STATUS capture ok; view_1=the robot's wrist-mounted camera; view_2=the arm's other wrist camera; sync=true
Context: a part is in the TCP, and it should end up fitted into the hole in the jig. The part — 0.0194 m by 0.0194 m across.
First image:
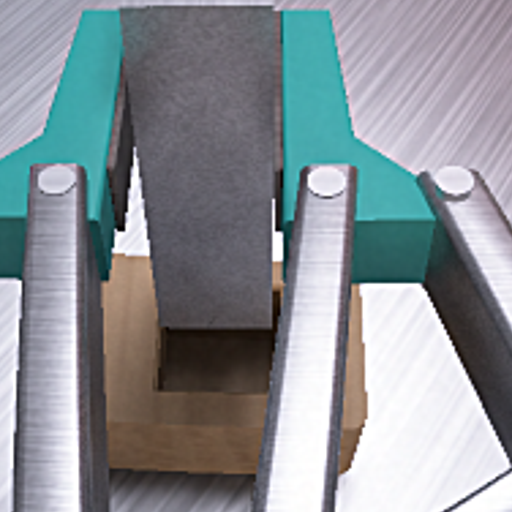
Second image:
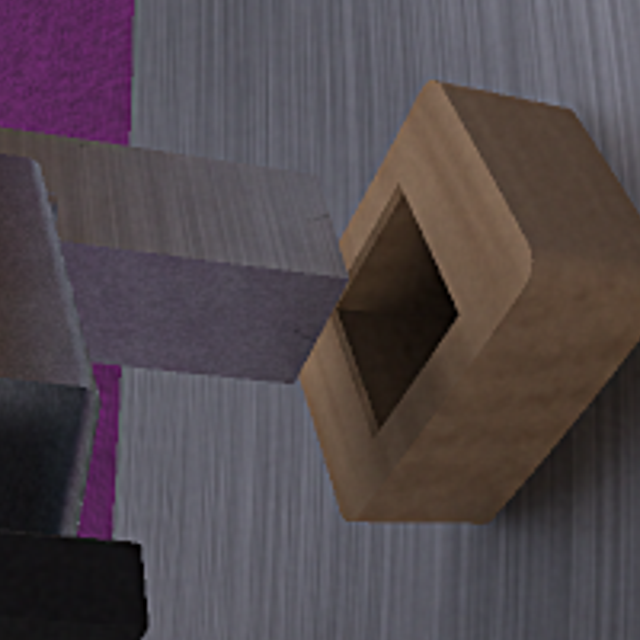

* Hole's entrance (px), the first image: (221, 336)
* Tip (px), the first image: (217, 283)
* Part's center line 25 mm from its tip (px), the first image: (212, 191)
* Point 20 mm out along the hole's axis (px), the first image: (223, 279)
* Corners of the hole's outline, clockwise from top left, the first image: (164, 283), (281, 287), (281, 391), (157, 387)
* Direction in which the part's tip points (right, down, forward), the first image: [0.00, 0.77, 0.64]
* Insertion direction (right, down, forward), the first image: [-0.05, 0.72, 0.70]
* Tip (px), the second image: (306, 279)
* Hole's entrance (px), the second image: (387, 310)
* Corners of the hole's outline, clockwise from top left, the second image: (398, 191), (454, 314), (374, 430), (331, 307)
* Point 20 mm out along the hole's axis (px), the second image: (250, 295)
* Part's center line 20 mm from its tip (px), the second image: (160, 260)
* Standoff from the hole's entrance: 10.2 mm
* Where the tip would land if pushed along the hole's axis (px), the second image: (373, 286)
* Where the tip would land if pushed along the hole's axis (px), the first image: (217, 312)
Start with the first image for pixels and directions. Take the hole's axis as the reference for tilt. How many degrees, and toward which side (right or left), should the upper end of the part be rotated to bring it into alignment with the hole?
3° to the right
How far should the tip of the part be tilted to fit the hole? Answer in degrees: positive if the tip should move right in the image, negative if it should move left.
-3°
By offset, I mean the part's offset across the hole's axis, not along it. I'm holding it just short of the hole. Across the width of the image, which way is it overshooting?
To the left.
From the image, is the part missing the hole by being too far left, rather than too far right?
Yes
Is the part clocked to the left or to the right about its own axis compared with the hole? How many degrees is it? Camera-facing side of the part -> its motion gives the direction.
0 degrees
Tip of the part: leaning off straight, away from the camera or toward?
Toward
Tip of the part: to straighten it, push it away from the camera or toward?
Away
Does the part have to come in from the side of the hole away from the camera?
Yes
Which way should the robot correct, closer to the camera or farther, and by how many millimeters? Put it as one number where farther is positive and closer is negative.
-5.2 mm
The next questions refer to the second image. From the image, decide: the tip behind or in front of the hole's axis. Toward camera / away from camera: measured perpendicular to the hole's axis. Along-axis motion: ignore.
Behind
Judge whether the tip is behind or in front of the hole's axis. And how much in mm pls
4.5 mm behind
